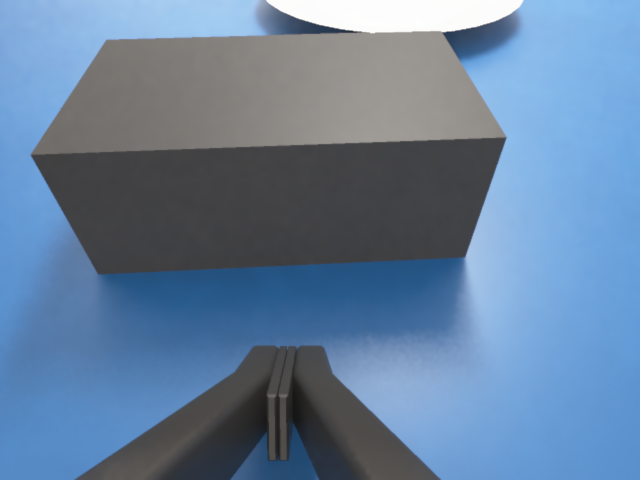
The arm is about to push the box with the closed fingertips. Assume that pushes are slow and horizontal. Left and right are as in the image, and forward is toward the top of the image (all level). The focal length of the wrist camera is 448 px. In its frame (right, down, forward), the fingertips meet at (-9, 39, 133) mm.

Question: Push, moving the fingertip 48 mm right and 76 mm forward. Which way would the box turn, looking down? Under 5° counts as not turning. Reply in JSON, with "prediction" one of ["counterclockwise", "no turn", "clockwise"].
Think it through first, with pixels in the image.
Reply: The push goes from (288, 371) to (413, 201).
In the image, it goes mostly up.
The center of mass is at (280, 144). Projected to the push's height, it's at (282, 179).
The push's line passes right of the center of mass.
Pushing up, right of the center of mass, turns it counterclockwise.
Answer: {"prediction": "counterclockwise"}
